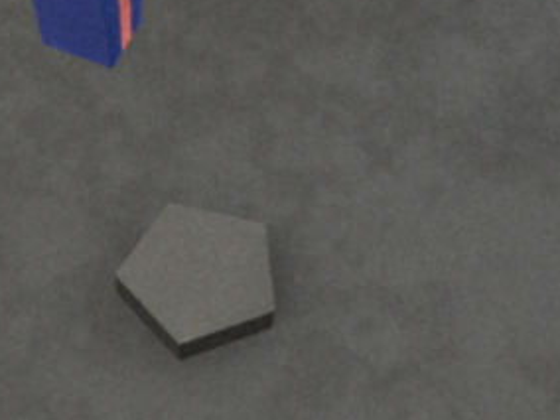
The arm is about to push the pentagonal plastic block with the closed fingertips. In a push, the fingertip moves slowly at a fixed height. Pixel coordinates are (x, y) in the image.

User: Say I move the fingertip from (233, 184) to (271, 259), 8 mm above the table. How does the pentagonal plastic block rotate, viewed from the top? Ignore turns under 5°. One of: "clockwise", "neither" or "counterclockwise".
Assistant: clockwise

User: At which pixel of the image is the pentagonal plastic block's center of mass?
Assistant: (200, 279)
